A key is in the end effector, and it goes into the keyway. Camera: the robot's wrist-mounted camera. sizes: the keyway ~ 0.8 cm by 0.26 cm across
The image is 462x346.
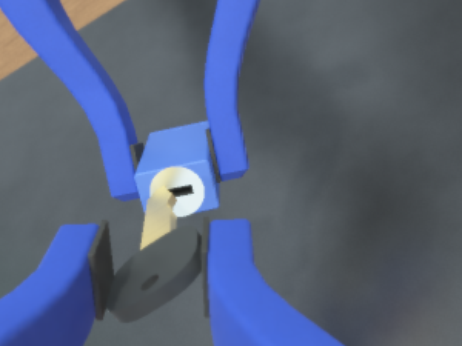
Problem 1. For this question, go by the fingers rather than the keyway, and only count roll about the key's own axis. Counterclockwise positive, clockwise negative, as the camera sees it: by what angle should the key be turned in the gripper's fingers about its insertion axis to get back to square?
-32°
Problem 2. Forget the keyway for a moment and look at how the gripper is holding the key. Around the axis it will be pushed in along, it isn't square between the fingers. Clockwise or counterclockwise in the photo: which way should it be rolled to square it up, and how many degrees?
clockwise, 32 degrees
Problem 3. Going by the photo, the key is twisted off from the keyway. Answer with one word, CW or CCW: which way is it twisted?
CCW
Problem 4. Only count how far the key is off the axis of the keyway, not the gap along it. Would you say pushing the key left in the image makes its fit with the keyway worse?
Yes
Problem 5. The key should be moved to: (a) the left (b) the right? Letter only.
b
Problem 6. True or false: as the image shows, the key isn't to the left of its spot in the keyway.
False
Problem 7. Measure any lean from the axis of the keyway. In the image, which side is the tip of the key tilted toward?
Left
